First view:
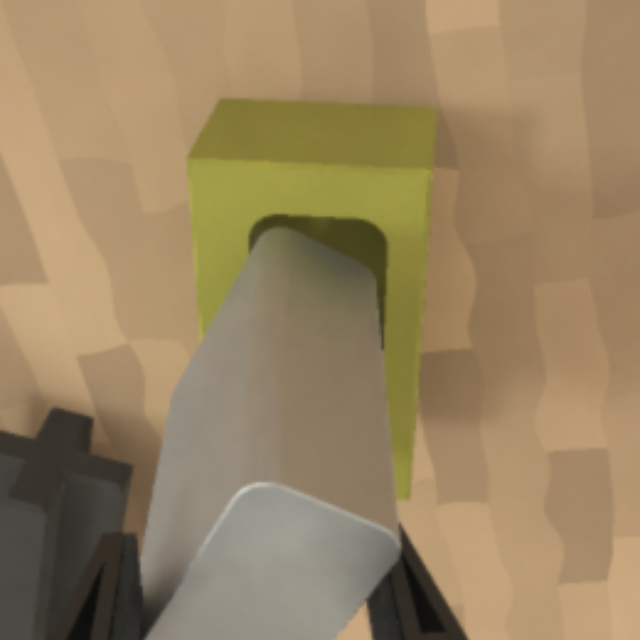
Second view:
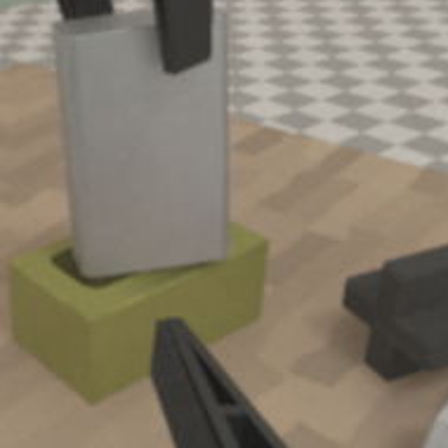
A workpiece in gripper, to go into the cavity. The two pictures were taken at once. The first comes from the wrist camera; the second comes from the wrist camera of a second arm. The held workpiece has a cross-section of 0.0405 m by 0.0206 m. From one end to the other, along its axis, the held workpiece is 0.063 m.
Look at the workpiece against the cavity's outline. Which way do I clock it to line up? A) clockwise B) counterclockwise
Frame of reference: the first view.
B

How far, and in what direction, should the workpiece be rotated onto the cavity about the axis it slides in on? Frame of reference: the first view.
28 degrees counterclockwise

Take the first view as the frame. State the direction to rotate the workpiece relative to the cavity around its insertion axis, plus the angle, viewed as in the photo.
counterclockwise, 28°

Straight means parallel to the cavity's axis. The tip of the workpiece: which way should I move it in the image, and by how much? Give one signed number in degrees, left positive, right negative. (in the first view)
-7°

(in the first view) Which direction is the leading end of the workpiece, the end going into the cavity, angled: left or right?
left

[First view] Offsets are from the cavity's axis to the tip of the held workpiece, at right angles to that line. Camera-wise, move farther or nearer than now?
Nearer

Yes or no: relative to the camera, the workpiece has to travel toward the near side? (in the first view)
Yes

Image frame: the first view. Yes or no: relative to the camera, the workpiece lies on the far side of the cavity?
Yes

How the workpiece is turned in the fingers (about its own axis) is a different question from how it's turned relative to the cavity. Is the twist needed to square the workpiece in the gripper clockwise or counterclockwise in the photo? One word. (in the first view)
counterclockwise

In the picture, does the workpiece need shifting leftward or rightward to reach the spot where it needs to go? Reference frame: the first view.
It needs shifting rightward.

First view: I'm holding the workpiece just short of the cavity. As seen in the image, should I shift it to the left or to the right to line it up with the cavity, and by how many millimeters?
To the right, 7.3 mm
